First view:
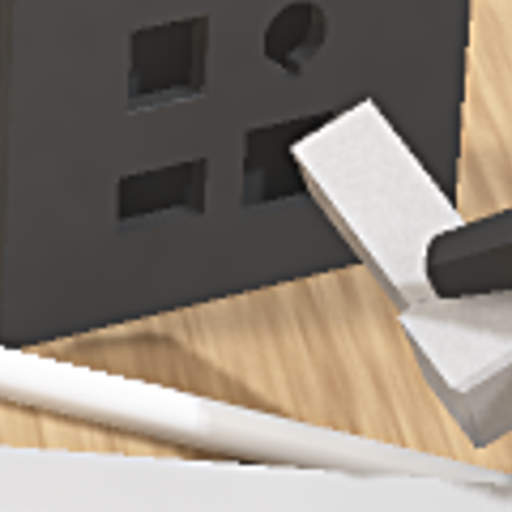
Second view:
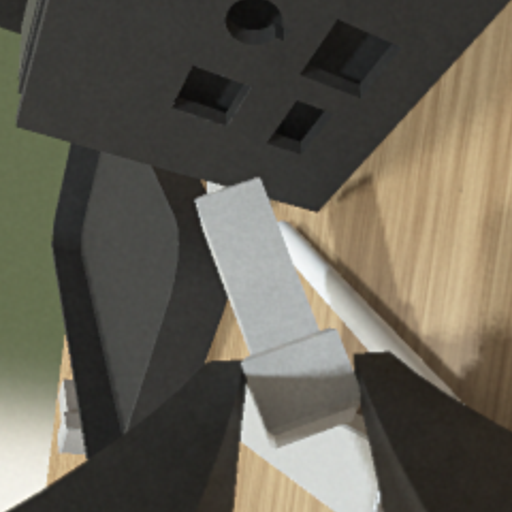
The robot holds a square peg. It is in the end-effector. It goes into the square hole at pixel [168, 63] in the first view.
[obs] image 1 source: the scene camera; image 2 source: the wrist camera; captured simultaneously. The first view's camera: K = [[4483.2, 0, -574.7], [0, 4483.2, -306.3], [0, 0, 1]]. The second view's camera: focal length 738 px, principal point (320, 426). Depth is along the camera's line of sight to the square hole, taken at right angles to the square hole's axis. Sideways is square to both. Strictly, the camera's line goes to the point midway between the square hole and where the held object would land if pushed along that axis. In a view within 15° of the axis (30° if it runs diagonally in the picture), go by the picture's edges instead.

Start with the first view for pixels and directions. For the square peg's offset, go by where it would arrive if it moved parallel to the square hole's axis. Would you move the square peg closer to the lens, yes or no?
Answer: Yes
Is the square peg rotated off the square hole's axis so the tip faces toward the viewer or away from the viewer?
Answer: toward
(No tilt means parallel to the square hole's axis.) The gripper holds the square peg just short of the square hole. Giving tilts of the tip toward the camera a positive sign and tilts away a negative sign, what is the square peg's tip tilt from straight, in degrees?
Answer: +13.3°
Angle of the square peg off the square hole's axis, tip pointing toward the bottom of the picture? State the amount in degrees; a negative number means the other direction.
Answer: -13.8
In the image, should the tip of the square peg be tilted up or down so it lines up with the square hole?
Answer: down
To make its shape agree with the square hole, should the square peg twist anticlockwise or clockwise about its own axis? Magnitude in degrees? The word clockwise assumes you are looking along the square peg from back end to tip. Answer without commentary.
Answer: clockwise, 29.9°
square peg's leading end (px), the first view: (337, 144)
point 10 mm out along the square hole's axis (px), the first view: (207, 93)
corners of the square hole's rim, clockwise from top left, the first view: (131, 32), (208, 15), (204, 95), (128, 112)
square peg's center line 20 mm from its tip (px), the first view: (417, 248)
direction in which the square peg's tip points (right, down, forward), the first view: [-0.39, -0.62, 0.68]
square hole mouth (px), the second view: (210, 98)
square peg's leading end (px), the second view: (229, 202)
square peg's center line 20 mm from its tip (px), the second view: (266, 298)
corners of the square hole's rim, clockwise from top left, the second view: (193, 66), (250, 87), (226, 126), (171, 108)
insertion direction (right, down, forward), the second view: [-0.07, -0.94, 0.32]
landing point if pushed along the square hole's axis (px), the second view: (224, 72)
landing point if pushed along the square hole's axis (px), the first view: (214, 52)
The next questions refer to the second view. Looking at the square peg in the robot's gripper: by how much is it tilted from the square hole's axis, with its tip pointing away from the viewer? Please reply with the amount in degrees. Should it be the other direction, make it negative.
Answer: -7.6
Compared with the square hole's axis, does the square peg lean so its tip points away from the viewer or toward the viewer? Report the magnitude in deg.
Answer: toward, 7.6°
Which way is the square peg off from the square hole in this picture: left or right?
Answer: right
